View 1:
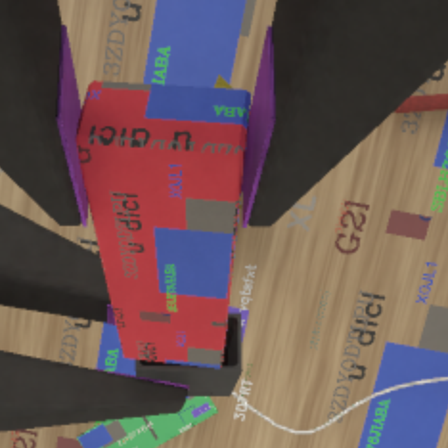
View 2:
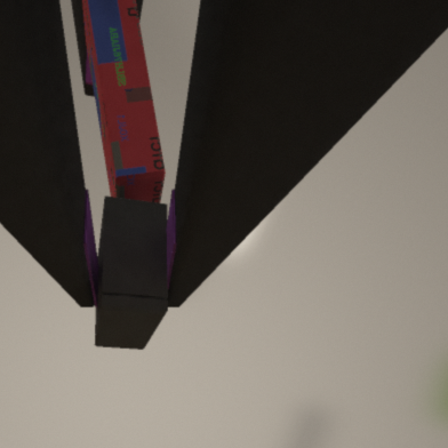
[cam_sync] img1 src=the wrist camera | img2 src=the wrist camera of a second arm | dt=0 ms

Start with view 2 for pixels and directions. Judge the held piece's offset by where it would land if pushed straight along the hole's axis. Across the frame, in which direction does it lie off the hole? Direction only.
right
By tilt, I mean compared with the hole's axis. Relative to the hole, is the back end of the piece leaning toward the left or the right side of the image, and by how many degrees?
Toward the left side, 9.6 degrees
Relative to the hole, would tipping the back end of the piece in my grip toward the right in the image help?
Yes
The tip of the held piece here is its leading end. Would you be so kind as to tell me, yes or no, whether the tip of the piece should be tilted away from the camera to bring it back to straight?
No
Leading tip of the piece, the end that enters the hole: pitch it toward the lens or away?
Toward the lens
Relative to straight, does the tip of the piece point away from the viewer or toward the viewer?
away
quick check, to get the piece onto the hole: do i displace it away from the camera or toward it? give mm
away from the camera, 4 mm
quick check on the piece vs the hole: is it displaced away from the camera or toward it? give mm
toward the camera, 4 mm
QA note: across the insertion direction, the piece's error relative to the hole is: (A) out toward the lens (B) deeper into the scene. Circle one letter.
A
